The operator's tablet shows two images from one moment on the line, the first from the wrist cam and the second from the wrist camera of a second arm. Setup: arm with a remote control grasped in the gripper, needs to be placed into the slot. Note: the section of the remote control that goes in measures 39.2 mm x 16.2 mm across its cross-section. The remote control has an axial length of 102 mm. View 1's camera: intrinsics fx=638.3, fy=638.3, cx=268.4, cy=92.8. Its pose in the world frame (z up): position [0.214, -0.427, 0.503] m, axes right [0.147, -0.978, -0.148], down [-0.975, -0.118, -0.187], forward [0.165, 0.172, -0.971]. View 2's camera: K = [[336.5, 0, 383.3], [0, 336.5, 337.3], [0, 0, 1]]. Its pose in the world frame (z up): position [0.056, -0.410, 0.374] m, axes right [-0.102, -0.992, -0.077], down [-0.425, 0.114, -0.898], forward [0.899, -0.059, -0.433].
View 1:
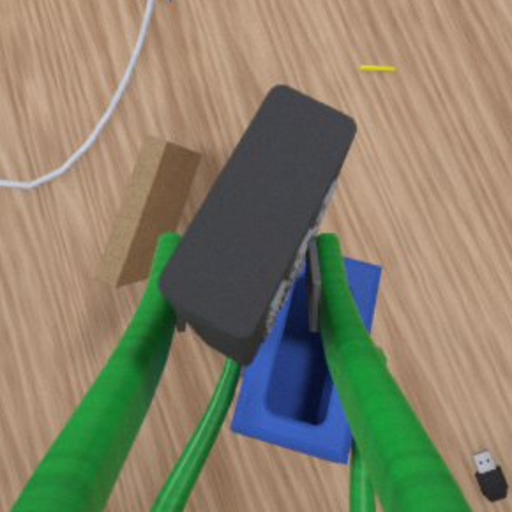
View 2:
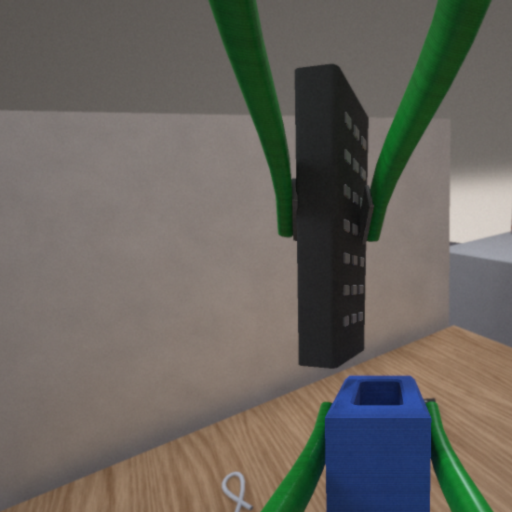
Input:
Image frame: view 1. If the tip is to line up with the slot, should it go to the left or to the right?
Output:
right
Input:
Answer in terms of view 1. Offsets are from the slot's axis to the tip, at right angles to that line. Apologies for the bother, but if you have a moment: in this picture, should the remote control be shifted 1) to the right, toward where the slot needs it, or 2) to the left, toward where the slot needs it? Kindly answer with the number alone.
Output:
1
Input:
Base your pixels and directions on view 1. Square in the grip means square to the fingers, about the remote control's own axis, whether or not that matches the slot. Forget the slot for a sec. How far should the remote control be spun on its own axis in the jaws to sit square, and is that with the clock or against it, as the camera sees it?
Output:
28 degrees against the clock
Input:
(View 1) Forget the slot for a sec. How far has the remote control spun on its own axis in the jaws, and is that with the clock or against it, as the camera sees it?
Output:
28 degrees with the clock
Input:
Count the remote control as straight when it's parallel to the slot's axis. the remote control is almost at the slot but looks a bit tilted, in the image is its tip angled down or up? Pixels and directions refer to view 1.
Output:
its tip is angled up.
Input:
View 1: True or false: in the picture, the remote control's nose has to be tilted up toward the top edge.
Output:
False
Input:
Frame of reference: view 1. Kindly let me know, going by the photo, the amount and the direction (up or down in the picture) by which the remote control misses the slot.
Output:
Up, 13.2 mm
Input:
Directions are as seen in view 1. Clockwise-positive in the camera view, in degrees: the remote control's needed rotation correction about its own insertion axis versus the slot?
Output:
-13°
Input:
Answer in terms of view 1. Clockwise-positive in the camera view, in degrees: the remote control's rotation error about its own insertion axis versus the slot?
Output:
13°
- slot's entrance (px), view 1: [310, 346]
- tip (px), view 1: [256, 293]
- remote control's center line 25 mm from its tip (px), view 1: [257, 280]
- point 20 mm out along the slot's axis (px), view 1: [315, 336]
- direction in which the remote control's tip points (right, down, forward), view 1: [-0.03, 0.43, 0.90]
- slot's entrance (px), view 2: [379, 389]
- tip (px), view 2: [334, 356]
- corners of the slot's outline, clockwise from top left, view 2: [360, 379], [399, 379], [404, 404], [352, 404]
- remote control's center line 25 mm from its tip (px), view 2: [335, 298]
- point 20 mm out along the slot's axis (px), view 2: [379, 341]
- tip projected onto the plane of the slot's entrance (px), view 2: [335, 385]
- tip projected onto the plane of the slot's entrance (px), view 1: [256, 302]
